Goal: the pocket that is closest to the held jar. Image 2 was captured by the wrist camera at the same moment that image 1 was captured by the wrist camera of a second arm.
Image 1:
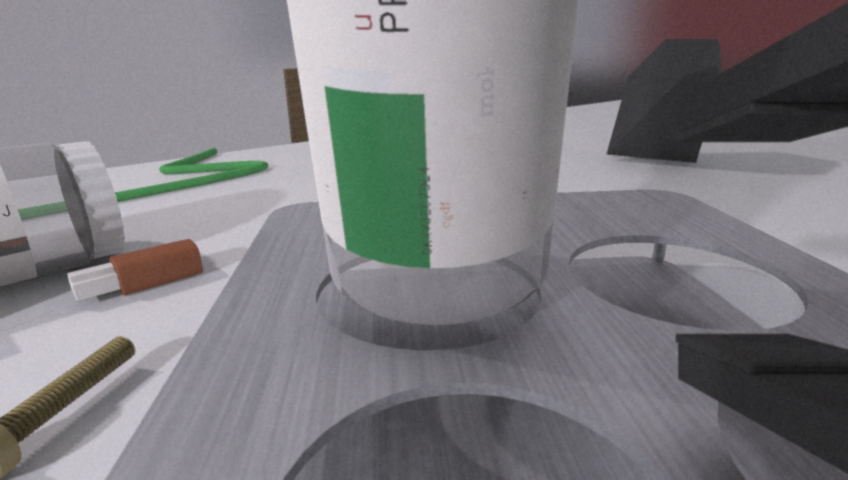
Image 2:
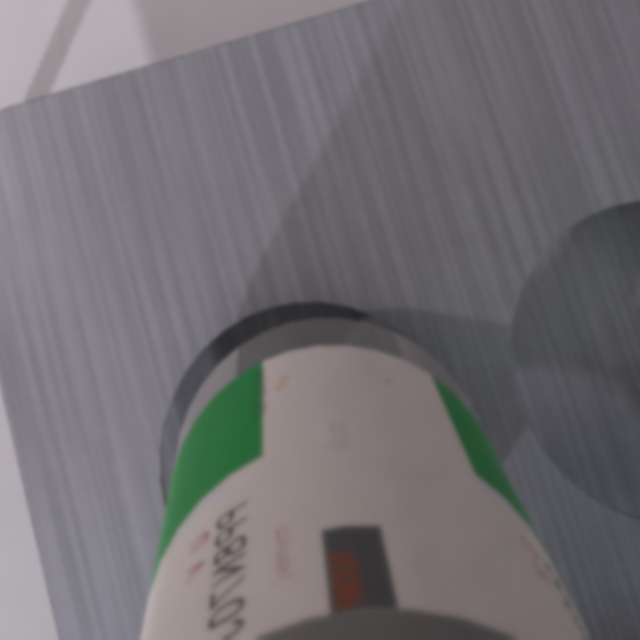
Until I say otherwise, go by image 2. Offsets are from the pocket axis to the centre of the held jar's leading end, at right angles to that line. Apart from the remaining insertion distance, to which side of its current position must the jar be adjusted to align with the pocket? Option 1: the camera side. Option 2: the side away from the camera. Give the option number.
2
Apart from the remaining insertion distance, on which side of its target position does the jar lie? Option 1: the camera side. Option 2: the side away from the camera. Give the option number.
1
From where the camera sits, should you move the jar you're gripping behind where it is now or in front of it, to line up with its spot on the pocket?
Behind
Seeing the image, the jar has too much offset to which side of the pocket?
The right
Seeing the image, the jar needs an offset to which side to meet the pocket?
The left
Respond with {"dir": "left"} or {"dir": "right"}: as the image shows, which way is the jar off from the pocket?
{"dir": "right"}
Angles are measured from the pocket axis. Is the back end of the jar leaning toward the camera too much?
No
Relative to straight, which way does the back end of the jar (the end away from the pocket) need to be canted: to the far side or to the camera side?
Camera side
